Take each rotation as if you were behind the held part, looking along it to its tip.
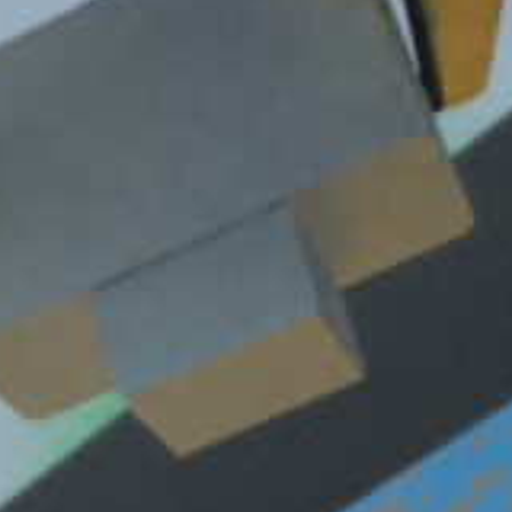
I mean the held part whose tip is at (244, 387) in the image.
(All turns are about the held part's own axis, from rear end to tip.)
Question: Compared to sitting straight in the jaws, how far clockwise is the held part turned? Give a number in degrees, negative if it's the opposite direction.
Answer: 12
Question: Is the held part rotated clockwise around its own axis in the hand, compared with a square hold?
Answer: Yes
